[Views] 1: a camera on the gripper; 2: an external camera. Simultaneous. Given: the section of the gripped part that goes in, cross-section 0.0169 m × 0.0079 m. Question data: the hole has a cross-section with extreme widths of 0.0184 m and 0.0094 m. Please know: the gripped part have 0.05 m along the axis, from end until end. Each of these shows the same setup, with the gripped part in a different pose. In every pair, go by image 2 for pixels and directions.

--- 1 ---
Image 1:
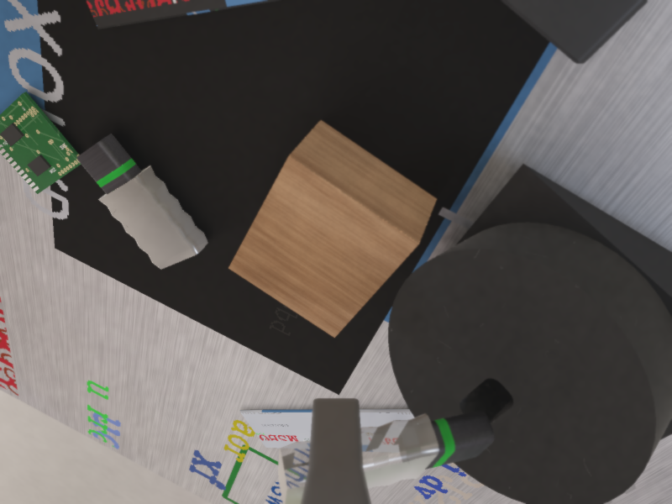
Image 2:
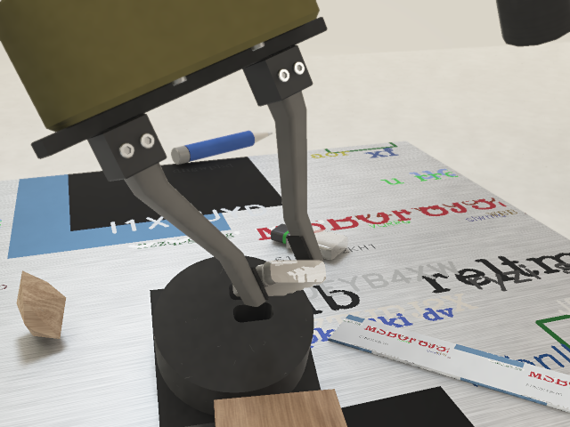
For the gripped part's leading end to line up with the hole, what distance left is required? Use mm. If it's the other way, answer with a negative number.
-4.2

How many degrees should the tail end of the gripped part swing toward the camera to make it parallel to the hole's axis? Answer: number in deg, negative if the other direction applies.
-23

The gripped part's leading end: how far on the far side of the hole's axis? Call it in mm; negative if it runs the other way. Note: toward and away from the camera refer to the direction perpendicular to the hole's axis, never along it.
3.0

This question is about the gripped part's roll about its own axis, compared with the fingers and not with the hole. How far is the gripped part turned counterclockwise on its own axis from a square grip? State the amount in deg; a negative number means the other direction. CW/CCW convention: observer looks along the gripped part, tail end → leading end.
-30

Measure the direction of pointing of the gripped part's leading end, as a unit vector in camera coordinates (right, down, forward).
[-0.46, 0.25, 0.85]

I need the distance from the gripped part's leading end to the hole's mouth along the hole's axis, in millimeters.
12.3 mm

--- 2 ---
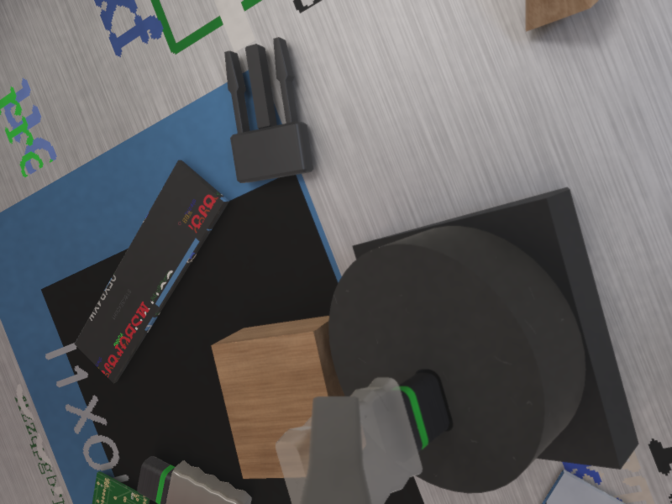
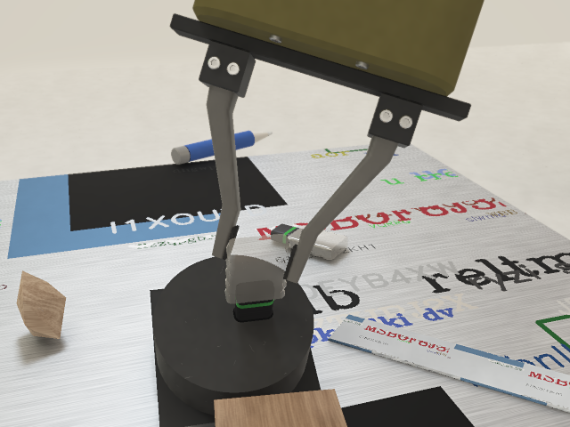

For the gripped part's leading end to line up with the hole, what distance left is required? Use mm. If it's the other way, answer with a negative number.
0.0

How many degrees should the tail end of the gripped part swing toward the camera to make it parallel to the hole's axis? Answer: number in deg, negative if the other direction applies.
0

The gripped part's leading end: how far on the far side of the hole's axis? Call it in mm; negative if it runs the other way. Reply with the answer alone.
-0.1

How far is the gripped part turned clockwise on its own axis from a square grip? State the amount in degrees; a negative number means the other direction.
-27

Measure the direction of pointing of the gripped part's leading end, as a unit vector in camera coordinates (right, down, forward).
[-0.09, 0.66, 0.75]

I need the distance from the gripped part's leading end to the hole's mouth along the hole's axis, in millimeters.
0.2 mm

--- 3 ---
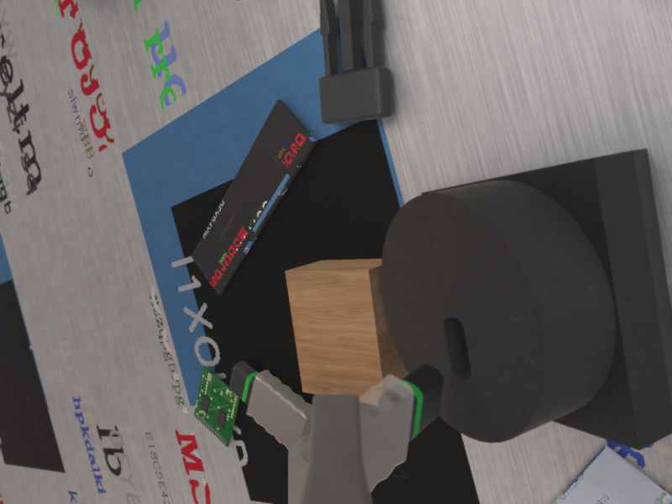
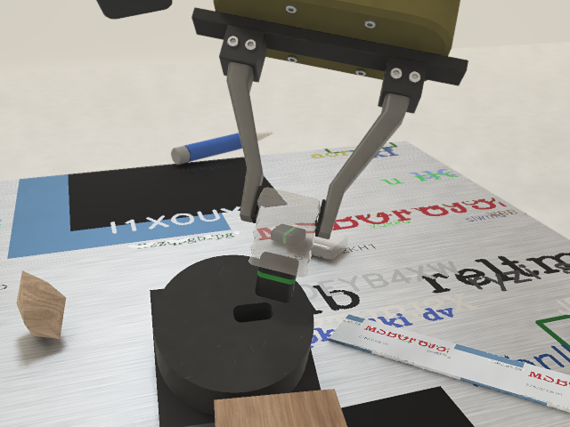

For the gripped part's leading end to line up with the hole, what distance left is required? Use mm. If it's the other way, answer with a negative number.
8.3

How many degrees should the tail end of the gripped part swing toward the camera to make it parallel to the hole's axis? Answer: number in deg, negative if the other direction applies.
20

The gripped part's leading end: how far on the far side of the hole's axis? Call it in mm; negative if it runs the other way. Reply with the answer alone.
2.8

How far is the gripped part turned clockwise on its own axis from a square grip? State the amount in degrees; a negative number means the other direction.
3

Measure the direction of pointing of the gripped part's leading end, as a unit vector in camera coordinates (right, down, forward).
[-0.15, 0.86, 0.48]

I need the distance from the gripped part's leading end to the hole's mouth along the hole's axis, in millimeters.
11.9 mm

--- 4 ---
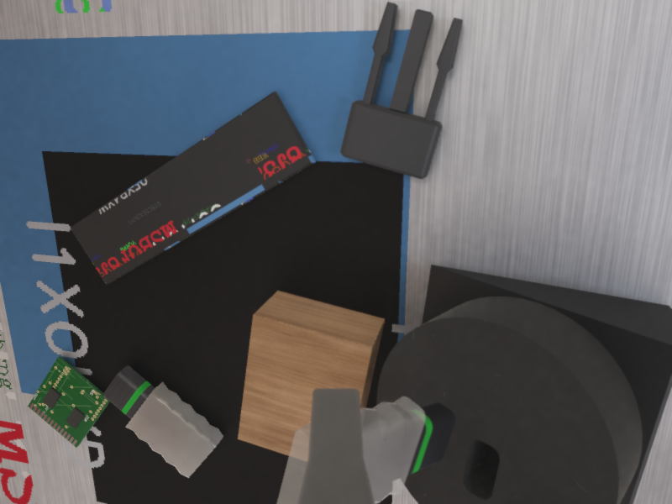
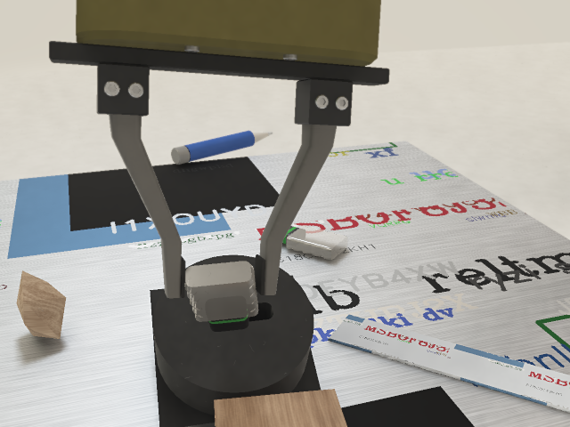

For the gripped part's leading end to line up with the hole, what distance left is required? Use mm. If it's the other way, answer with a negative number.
-10.2

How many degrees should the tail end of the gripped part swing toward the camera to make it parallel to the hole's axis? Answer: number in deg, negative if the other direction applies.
-11

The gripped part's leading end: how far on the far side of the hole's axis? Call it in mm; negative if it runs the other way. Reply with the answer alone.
-12.7

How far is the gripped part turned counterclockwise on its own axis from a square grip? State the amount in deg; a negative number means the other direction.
-2

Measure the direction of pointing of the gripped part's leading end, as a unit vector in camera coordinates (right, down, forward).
[0.01, 0.50, 0.87]

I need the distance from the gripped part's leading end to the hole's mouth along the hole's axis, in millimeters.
10.2 mm
